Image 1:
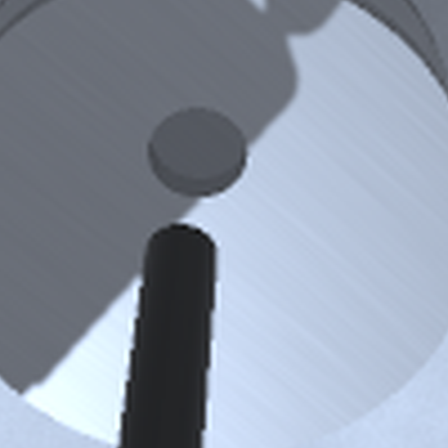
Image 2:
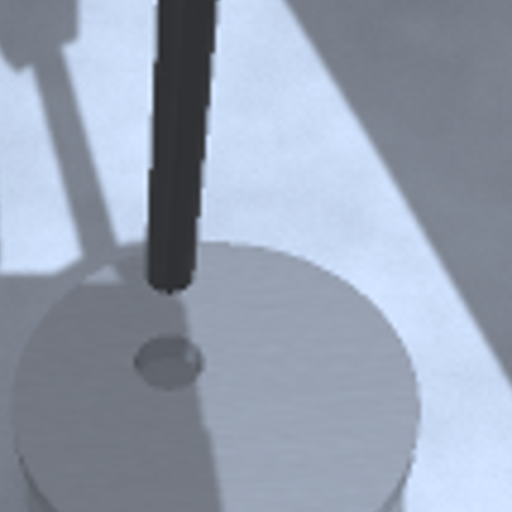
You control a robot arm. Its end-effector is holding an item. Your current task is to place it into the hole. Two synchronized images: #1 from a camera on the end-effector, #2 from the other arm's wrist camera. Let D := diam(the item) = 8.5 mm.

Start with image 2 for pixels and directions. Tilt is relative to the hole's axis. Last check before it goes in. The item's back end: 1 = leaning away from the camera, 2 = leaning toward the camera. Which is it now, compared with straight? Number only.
2
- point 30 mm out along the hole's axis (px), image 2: (165, 253)
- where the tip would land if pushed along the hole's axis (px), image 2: (173, 372)
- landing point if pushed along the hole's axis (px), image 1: (188, 168)

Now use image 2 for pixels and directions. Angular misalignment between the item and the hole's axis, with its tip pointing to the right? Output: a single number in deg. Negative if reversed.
-3
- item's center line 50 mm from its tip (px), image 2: (183, 68)
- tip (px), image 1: (181, 254)
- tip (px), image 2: (169, 273)
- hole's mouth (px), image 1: (197, 153)

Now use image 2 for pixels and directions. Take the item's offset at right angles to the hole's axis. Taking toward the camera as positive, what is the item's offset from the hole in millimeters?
2.4 mm

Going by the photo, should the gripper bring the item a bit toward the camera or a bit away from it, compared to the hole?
A bit away from the camera, 2.4 mm.
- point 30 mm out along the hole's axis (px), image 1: (191, 246)
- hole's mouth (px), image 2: (169, 362)
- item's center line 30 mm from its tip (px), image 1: (165, 402)

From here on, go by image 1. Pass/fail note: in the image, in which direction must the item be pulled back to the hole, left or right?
Right
